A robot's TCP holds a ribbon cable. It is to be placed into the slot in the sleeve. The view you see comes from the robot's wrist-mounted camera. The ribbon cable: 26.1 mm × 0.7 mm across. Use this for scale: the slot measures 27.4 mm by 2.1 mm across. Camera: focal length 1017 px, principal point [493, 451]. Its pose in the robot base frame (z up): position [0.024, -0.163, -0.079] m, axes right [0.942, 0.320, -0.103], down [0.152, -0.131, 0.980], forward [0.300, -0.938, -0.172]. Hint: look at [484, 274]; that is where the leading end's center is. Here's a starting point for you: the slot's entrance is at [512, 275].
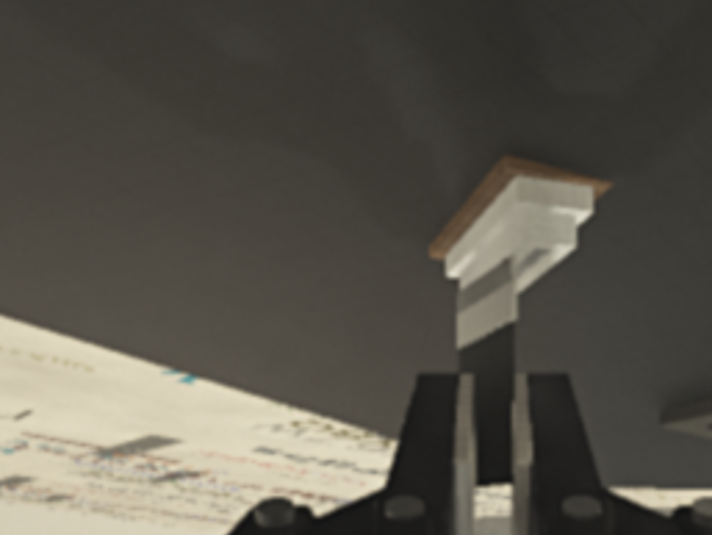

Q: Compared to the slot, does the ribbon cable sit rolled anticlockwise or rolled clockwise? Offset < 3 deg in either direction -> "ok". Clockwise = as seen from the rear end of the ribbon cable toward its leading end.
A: ok
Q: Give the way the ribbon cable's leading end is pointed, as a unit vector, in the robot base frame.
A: [-0.13, 0.06, -0.99]
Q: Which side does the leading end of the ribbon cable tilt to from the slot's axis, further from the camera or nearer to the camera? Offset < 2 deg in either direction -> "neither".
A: nearer
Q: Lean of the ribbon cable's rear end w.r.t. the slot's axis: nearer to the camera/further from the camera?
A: further
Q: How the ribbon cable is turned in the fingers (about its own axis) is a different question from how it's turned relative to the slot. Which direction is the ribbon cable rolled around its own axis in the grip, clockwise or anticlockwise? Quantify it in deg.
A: clockwise, 20 deg
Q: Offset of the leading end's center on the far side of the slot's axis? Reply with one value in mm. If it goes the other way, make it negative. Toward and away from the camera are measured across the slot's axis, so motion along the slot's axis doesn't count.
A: -3.2
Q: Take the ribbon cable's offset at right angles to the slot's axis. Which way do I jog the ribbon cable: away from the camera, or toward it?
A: away
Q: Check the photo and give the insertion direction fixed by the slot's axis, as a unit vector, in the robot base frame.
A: [-0.10, 0.00, -1.00]
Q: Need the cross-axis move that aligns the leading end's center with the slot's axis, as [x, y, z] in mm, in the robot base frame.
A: [5.3, -1.6, -0.5]
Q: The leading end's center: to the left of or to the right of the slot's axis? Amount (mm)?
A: left, 4.6 mm
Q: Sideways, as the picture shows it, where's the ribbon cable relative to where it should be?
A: Too far left
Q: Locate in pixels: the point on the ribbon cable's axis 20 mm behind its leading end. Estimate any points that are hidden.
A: [484, 397]
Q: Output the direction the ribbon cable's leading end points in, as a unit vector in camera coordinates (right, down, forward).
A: [0.00, -1.00, 0.07]
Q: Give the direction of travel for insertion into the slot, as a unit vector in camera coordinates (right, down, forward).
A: [0.01, -0.99, 0.14]
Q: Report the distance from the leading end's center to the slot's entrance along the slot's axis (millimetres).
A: 0.9 mm
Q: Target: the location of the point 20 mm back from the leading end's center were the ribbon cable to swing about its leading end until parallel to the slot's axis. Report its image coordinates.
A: [483, 395]
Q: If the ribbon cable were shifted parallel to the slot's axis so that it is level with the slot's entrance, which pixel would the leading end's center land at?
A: [484, 269]
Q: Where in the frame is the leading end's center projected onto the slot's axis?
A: [512, 281]
